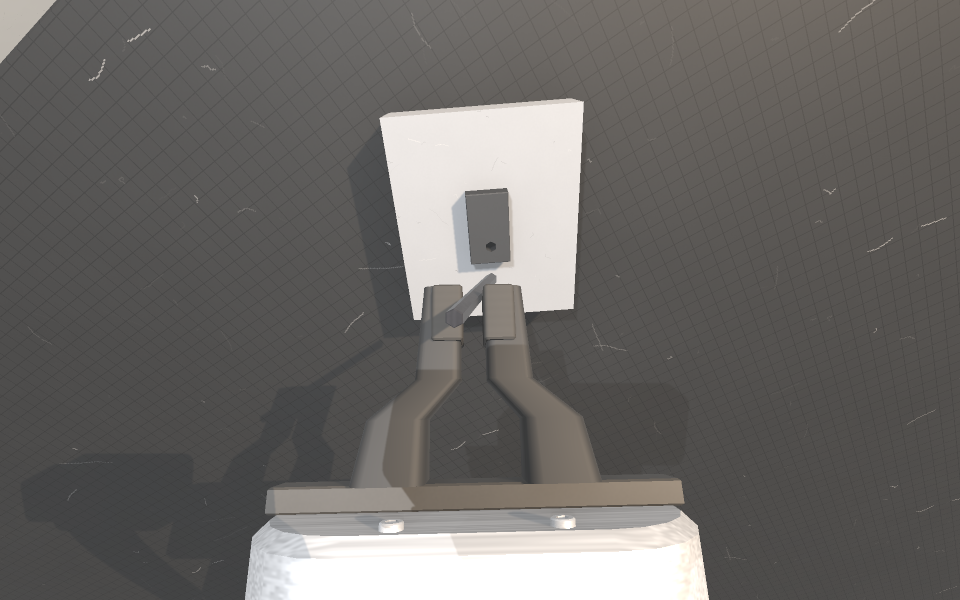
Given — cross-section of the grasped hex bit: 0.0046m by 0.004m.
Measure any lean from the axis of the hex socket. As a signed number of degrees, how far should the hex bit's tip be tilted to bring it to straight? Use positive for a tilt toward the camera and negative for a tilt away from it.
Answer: +20°

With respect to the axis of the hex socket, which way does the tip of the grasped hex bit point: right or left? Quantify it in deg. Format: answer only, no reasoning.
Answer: 8° right

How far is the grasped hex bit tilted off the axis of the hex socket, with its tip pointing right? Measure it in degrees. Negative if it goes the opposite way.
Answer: 8
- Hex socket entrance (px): [491, 246]
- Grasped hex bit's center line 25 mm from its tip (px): [482, 288]
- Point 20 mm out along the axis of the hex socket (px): [493, 264]
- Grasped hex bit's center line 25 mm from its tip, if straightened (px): [495, 312]
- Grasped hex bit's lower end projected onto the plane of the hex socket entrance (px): [487, 245]
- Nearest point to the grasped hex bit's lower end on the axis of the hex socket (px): [495, 280]
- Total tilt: 21°
